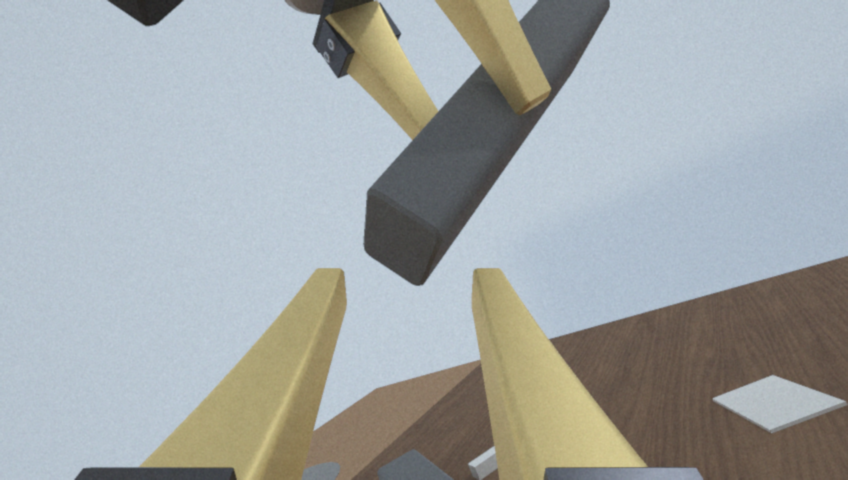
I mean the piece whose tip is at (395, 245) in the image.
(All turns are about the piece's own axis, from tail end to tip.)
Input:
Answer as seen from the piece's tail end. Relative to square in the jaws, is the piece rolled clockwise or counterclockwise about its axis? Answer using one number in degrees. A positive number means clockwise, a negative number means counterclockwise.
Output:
18.1

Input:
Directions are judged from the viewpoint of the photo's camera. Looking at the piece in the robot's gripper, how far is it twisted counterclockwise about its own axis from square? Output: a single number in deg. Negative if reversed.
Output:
18.1

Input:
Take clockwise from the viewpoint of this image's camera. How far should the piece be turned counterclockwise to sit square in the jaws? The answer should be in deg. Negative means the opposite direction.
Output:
-18.1

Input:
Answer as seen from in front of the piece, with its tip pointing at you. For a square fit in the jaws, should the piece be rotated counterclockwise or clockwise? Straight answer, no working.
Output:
clockwise
